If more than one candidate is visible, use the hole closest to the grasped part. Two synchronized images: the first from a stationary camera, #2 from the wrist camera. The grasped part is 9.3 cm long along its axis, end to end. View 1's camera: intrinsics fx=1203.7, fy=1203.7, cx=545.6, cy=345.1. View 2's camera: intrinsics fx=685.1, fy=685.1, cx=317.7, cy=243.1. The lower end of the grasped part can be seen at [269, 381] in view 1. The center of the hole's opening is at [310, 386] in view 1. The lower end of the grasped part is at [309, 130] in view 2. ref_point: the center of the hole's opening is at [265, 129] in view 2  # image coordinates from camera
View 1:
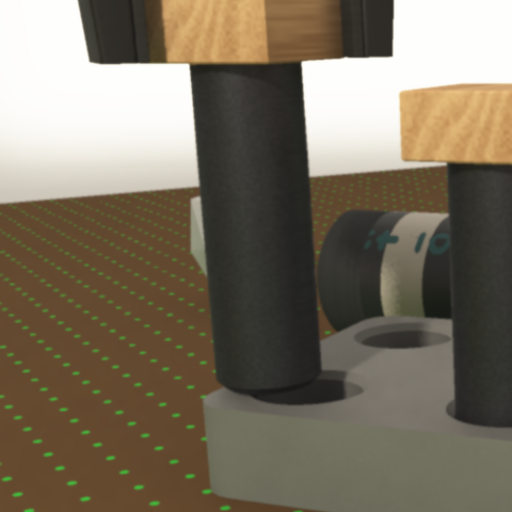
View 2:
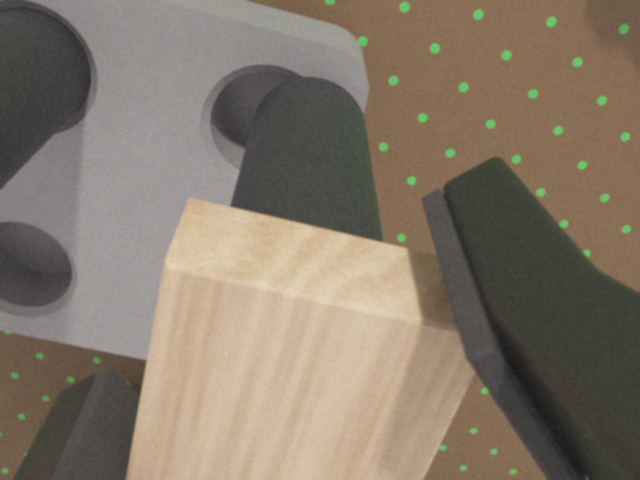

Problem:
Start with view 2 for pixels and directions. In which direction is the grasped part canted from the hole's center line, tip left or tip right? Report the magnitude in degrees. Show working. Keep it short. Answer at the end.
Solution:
Tip at [309, 130]
50 mm back along its center line: [303, 236]
If it were straight, that would be at [303, 236]
The difference has a component of 0.0 px left
At about 6.05 px/mm, that's 0.0 / 6.05 = 0.0 mm
Its rear end leans asin(0.0 / 50) = 0° that way
Final answer: 0°

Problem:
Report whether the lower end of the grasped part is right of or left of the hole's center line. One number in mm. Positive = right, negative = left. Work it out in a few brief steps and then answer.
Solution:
Tip at [309, 130], hole at [265, 129]
Gap along the axis ≈ 1.3 mm
Pushed straight in, it lands at [309, 128]
Its miss has a component of 43.2 px right
Scale that way ≈ 4.35 px/mm
Offset = 43.2 / 4.35 = 9.9 mm
Final answer: 9.9

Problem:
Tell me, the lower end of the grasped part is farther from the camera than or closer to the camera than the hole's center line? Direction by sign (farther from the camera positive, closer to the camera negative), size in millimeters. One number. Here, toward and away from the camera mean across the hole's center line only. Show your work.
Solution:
View 2: tip at [309, 130], hole at [265, 129]
View 1: tip at [269, 381], hole at [310, 386]
Let g be the gap along the axis, d the offset away from view 2's camera, and s the offset to the right in view 2
s ≈ 9.9 mm
In view 2 it looks -2.1 mm out along the axis: 0.35 g + 0.93 d - 0.08 s = -2.1
In view 1 it looks 2.0 mm out along the axis: 0.96 g + 0.26 d + 0.12 s = 2.0
Solving: g = 1.4 mm, d = -1.9 mm
Final answer: -1.9

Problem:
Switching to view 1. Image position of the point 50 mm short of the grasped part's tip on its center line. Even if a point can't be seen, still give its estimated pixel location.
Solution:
[254, 181]

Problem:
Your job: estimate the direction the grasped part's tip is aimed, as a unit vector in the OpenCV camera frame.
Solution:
[0.01, 0.97, 0.26]

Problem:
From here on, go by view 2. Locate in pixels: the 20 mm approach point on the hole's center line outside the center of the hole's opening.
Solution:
[258, 163]

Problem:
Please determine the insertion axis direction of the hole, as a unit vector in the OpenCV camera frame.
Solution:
[0.01, -0.49, 0.87]

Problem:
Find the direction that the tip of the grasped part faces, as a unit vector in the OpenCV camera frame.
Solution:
[0.01, -0.49, 0.87]

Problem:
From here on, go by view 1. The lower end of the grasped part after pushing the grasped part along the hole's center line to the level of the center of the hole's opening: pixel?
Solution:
[270, 386]
